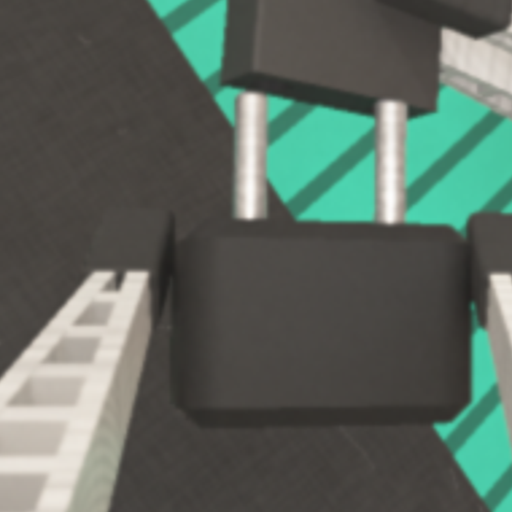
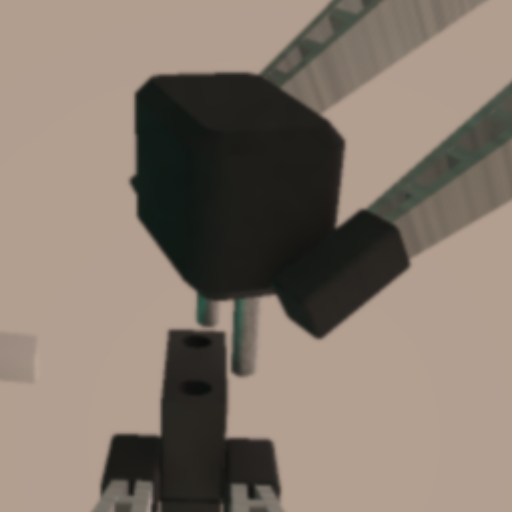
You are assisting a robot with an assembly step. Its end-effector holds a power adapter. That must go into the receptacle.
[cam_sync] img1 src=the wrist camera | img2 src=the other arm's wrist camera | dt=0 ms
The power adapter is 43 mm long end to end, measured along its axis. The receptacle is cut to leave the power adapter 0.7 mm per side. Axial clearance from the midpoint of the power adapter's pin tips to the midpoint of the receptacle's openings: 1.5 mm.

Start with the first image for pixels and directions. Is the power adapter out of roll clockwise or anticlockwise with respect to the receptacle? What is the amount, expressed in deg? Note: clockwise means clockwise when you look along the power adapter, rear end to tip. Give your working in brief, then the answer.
Across its tip, its midline runs from (236, 92) to (405, 102)
Matched to the receptacle, that would run from (244, 87) to (393, 106)
So it's rolled about 19° anticlockwise
So: 19 deg anticlockwise
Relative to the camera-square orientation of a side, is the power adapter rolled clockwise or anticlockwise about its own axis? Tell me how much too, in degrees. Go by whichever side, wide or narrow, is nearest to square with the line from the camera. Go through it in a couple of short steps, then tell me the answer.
Across its tip, its midline runs from (236, 92) to (405, 102)
Square to the camera, that would run from (235, 95) to (407, 99)
So it's rolled about 11° clockwise
So: 11 deg clockwise
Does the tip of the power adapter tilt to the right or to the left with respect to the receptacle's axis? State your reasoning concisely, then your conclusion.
Tip at (322, 97)
30 mm back along its center line: (319, 320)
If it were straight, that would be at (305, 319)
The difference has a component of 14.1 px to the right
At about 7.61 px/mm, that's 14.1 / 7.61 = 1.9 mm
Its rear end leans asin(1.9 / 30) = 4° that way, so its tip points to the left
So: left
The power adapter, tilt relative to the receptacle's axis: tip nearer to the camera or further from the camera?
nearer
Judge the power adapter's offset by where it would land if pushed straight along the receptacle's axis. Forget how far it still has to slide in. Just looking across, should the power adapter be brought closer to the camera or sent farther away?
farther away
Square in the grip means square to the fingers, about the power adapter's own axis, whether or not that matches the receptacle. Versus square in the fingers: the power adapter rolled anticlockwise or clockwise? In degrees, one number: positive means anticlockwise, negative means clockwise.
-11
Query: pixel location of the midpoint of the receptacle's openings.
(331, 98)
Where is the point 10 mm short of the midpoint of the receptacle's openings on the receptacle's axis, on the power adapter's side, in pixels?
(325, 168)
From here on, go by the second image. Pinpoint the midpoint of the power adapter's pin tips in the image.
(224, 347)
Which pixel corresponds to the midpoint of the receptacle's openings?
(196, 363)
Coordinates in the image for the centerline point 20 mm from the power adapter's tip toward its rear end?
(229, 241)
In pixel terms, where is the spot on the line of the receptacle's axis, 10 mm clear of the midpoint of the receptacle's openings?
(197, 310)
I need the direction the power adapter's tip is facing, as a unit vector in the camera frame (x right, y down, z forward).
[-0.06, 0.83, 0.56]
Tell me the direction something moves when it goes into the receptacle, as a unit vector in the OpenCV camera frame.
[-0.07, 0.87, 0.49]
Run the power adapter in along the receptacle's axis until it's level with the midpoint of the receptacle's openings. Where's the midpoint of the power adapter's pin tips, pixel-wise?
(224, 354)
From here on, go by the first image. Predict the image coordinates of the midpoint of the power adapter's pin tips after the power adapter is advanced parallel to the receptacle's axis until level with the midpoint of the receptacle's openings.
(323, 86)
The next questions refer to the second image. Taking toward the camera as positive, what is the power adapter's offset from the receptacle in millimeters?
-4.3 mm
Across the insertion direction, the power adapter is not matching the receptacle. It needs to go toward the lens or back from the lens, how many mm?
Toward the lens, 4.3 mm.
